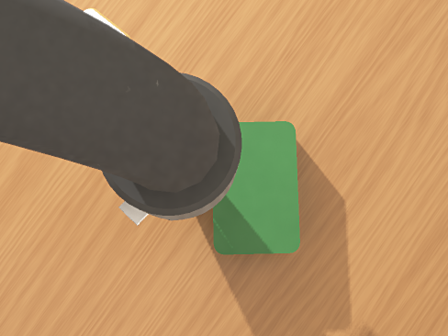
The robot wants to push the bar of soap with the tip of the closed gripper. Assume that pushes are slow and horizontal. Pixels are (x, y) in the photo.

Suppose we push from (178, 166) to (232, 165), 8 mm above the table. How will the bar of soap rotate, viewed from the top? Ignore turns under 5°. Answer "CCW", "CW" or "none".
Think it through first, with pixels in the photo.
In the photo, it goes mostly right.
The center of mass is at (254, 188).
The push's line passes above the center of mass.
Pushing right, above the center of mass, turns it clockwise.
Answer: CW
